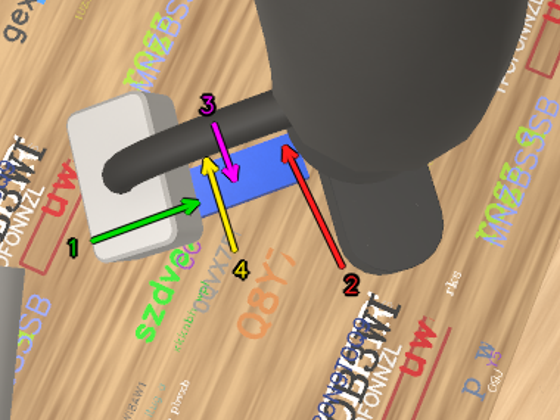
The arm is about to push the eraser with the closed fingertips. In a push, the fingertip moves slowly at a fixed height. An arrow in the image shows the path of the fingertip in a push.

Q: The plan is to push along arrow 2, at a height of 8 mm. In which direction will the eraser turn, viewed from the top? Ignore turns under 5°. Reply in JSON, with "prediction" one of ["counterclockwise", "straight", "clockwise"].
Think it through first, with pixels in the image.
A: The push goes from [342, 266] to [285, 147].
In the image, it goes mostly up.
The center of mass is at [244, 176].
The push's line passes right of the center of mass.
Pushing up, right of the center of mass, turns it counterclockwise.
Answer: {"prediction": "counterclockwise"}
